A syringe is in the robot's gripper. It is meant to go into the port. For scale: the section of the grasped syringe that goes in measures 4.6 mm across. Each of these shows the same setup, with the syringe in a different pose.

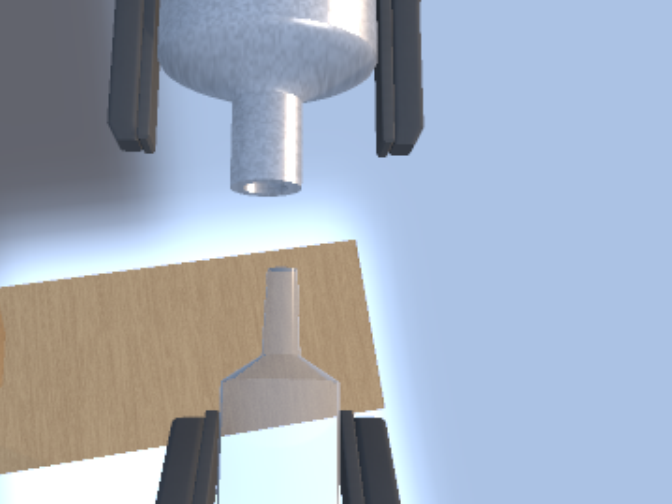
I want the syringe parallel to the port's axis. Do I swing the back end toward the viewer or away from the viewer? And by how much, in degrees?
0 degrees

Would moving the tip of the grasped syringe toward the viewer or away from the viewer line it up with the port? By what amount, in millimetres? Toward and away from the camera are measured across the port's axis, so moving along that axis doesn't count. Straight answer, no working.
toward, 0.2 mm

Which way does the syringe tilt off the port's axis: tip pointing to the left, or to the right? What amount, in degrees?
right, 1 degree

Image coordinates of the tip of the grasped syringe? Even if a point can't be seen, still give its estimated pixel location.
(282, 269)

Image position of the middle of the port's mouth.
(265, 188)

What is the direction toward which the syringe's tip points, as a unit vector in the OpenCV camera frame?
[0.01, -0.96, 0.29]

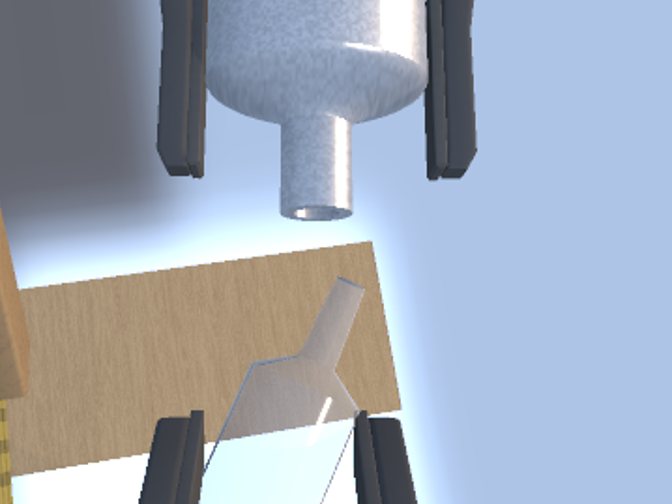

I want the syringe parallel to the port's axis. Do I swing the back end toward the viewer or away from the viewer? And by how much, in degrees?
toward, 2 degrees

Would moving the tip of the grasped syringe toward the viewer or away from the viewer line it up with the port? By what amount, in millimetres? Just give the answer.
toward, 0.4 mm

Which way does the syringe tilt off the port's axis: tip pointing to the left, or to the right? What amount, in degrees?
right, 24 degrees

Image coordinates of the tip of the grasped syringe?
(351, 283)

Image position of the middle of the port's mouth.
(316, 213)

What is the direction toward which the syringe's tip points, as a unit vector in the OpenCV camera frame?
[0.41, -0.89, 0.23]
